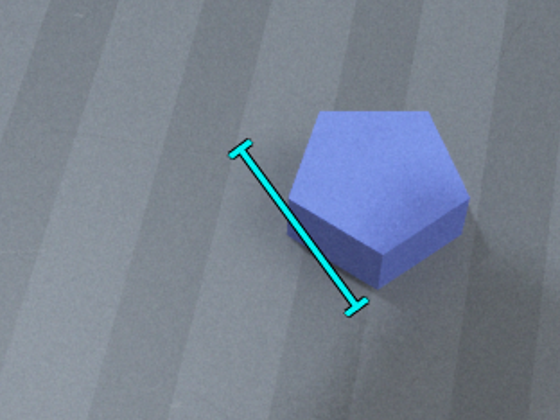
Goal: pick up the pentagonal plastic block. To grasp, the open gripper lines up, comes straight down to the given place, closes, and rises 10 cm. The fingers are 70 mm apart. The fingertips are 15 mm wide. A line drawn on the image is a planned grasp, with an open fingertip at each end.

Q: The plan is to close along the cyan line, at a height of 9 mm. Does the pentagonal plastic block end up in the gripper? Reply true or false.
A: false
